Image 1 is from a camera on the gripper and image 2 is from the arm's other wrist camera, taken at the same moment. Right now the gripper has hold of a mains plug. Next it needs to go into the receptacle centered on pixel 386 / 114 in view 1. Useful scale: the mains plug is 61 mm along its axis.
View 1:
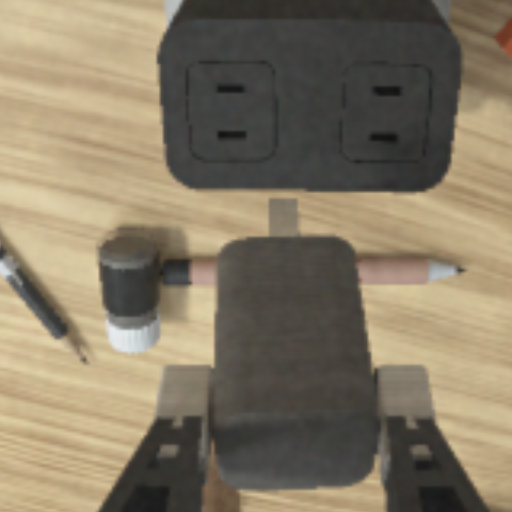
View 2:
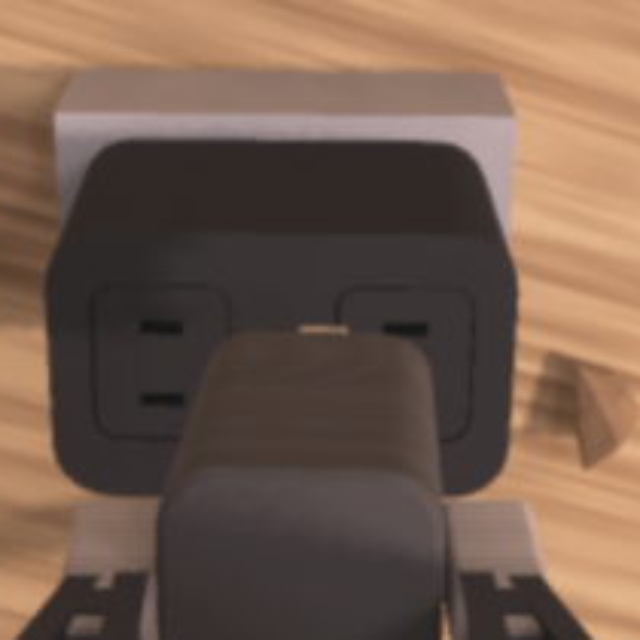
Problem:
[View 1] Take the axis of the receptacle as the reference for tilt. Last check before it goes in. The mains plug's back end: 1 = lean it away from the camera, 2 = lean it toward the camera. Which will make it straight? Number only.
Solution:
2
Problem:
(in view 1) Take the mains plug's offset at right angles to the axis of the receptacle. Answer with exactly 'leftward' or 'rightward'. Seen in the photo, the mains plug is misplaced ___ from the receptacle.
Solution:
leftward
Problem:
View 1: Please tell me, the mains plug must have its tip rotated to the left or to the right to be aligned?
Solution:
To the right.
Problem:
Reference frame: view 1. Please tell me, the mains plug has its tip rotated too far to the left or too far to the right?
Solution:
Too far to the left.
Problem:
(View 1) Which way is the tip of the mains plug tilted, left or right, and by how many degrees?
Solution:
Left, 2 degrees
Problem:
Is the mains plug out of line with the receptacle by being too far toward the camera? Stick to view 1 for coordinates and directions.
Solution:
No
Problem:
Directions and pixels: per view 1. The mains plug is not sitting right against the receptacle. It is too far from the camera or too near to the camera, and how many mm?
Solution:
Too far from the camera, by 11 mm.
